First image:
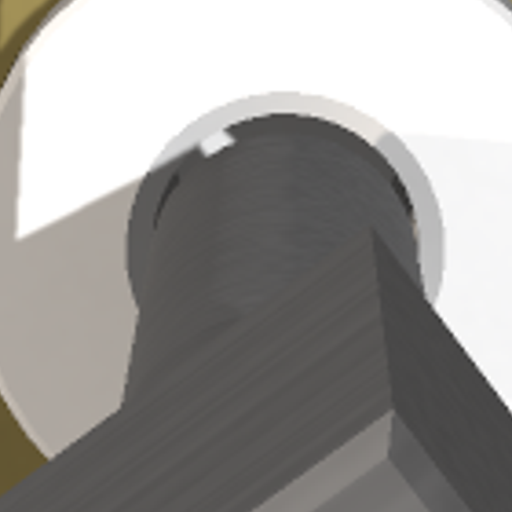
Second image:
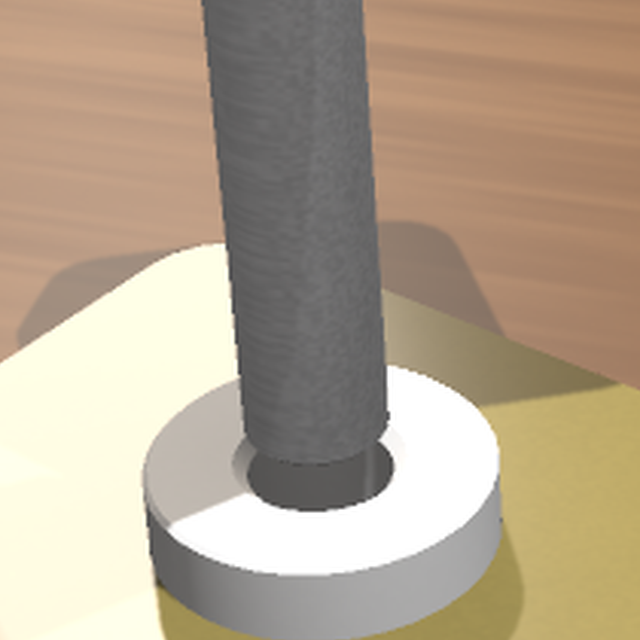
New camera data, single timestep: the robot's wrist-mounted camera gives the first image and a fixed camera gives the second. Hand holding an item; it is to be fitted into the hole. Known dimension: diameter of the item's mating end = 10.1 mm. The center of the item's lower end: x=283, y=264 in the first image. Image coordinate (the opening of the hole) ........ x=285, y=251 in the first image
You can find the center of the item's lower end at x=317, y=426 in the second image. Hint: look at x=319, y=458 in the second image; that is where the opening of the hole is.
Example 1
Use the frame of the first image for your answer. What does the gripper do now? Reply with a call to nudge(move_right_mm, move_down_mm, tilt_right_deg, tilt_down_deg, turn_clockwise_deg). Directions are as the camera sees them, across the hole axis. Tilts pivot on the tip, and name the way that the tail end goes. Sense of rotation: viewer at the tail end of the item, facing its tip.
nudge(0.1, 0.0, 0, 0, 0)
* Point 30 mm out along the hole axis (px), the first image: x=284, y=427
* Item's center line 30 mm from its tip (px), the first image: x=283, y=448
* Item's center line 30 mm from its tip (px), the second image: x=285, y=43
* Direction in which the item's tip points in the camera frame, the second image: [0.05, 0.84, 0.55]
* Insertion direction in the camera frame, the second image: [0.05, 0.84, 0.55]
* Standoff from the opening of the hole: 3 mm
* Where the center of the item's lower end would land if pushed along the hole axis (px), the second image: x=319, y=458
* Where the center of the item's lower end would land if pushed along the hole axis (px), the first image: x=283, y=251
